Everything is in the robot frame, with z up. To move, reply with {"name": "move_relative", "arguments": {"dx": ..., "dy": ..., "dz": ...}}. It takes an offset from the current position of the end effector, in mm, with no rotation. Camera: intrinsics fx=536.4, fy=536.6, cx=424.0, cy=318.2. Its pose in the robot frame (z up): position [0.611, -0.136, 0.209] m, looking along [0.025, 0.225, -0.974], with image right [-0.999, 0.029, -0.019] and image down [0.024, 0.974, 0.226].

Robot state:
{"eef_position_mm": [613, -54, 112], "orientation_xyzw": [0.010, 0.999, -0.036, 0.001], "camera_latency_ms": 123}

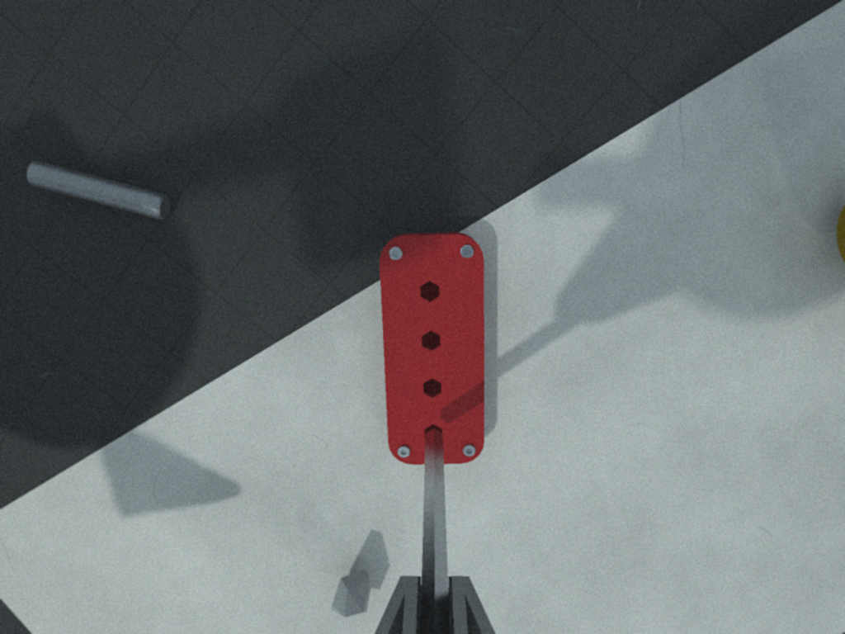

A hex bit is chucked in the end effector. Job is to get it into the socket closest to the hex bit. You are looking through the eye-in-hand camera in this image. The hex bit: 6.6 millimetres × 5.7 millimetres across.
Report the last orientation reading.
[0.010, 0.999, -0.036, 0.001]

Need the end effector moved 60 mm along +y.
{"name": "move_relative", "arguments": {"dx": 0, "dy": 60, "dz": 0}}

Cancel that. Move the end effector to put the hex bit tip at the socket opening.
{"name": "move_relative", "arguments": {"dx": 0, "dy": 3, "dz": -9}}
